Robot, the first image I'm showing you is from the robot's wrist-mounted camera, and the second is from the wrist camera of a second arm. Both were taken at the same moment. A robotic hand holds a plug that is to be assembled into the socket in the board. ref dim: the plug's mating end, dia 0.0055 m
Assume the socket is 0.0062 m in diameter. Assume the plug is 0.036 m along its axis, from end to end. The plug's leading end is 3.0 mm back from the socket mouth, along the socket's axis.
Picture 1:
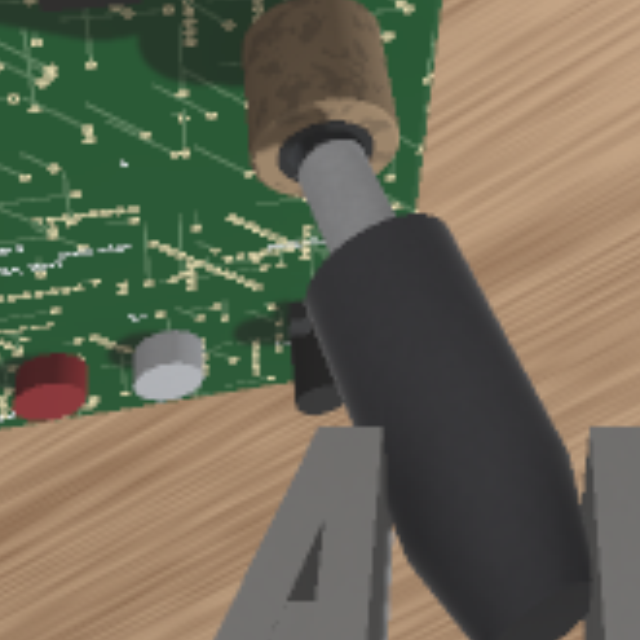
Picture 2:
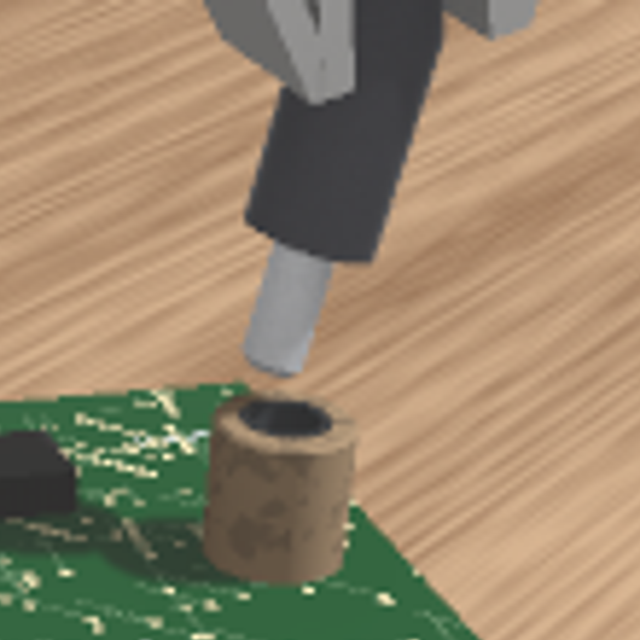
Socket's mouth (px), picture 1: (326, 153)
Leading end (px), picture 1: (326, 156)
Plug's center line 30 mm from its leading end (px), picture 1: (499, 526)
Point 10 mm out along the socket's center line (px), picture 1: (340, 261)
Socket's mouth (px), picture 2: (285, 419)
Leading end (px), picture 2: (269, 368)
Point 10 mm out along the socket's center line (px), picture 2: (297, 302)
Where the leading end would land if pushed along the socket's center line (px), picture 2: (266, 402)
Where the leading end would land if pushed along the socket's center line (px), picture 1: (322, 126)

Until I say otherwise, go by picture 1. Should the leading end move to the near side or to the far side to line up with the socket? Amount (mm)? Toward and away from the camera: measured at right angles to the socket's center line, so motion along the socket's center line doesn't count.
Far side, 3.5 mm

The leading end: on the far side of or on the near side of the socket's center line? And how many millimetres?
Near side, 3.5 mm

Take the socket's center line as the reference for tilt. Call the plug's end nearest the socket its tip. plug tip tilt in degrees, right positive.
-14

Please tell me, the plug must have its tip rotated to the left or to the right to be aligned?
To the right.

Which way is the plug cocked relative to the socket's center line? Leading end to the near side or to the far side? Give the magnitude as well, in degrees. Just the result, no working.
0 degrees

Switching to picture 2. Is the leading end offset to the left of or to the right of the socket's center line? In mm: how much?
Left, 1.8 mm

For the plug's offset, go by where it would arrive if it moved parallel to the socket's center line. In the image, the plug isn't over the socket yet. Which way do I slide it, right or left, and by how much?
Right, 1.8 mm

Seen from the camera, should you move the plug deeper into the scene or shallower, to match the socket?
Shallower

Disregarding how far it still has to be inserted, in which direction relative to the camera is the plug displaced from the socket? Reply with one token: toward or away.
away
